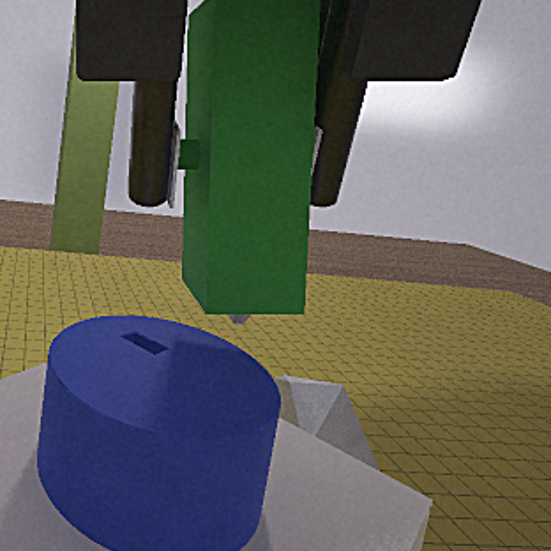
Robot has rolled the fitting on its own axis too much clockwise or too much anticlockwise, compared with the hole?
clockwise
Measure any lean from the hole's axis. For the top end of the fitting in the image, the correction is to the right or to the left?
right
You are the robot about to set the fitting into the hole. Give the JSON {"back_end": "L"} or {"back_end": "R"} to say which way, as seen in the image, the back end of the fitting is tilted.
{"back_end": "L"}
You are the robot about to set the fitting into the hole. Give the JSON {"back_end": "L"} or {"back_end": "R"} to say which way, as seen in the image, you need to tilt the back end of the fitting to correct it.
{"back_end": "R"}
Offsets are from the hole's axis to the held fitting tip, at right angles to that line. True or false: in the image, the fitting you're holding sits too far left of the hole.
False
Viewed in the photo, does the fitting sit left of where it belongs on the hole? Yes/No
No
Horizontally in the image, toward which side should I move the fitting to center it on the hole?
The left.
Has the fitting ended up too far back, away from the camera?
Yes
